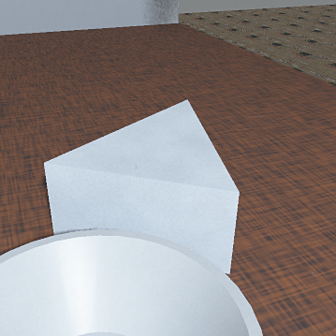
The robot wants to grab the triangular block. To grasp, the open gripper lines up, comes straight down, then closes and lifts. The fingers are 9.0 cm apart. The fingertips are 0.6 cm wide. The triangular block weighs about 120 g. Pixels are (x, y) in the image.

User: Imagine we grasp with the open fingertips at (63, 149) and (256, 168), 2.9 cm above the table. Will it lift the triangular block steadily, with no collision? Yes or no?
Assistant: Yes
